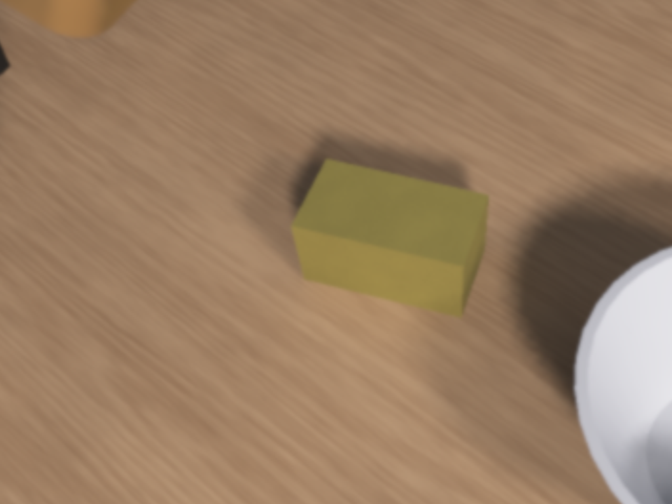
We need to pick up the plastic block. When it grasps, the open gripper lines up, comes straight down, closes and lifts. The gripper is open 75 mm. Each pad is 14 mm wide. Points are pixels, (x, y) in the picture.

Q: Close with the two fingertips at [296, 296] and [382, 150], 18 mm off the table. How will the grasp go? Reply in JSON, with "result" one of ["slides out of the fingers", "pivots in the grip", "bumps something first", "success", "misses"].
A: {"result": "success"}
